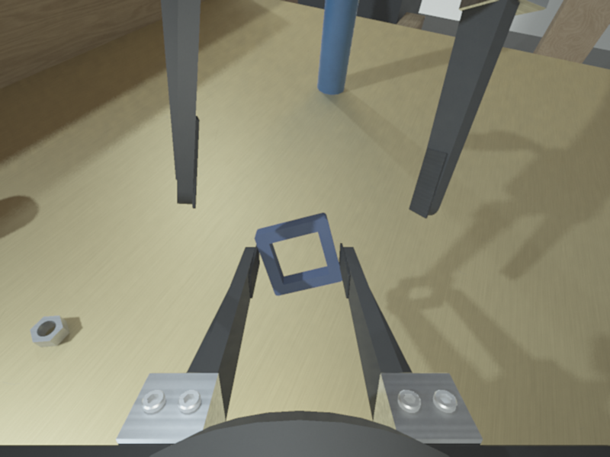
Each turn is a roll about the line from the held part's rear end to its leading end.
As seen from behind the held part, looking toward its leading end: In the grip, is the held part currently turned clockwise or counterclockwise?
counterclockwise
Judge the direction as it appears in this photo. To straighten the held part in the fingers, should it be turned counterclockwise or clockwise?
clockwise
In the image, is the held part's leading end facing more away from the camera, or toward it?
away
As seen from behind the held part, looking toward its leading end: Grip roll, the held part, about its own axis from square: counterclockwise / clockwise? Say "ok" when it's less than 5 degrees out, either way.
counterclockwise
